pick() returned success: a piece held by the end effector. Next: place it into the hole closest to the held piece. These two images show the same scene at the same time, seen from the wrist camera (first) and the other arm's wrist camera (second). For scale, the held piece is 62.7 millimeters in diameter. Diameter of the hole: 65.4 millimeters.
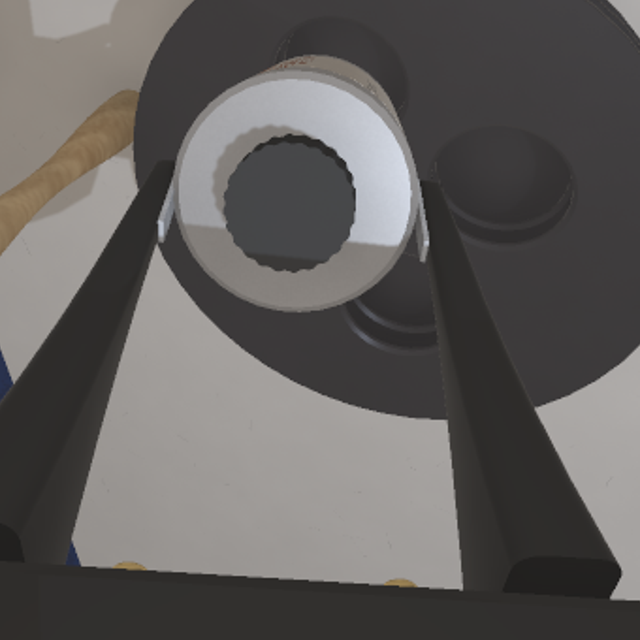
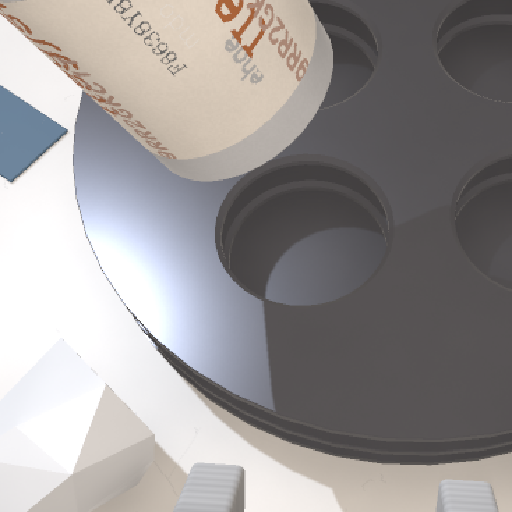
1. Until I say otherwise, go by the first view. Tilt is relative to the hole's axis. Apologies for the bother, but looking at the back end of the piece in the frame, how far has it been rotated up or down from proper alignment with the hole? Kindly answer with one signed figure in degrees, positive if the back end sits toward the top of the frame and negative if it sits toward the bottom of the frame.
+19°
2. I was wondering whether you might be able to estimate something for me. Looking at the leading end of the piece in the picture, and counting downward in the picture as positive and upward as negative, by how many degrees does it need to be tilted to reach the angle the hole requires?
-19°
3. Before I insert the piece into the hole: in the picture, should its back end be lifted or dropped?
Dropped
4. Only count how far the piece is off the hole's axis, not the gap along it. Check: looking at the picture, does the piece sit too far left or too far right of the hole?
Too far right
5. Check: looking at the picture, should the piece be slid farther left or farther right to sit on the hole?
Farther left
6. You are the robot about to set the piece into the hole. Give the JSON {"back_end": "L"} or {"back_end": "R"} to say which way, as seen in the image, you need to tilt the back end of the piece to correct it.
{"back_end": "L"}
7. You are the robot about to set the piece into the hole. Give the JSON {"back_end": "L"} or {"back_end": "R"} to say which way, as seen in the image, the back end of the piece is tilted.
{"back_end": "R"}
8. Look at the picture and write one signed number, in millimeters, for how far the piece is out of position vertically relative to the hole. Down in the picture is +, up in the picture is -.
-10 mm
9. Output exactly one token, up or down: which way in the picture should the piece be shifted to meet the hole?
down
